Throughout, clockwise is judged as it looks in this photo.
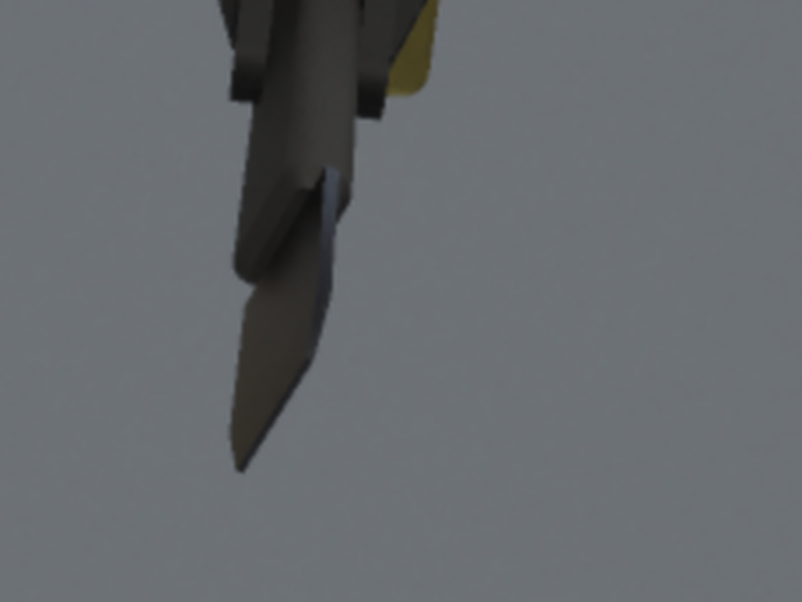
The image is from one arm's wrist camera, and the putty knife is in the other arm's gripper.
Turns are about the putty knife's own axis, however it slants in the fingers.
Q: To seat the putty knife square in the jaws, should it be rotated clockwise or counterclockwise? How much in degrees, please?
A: counterclockwise, 18.5°
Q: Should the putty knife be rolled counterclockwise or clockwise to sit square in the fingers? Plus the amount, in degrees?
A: counterclockwise, 18.5°
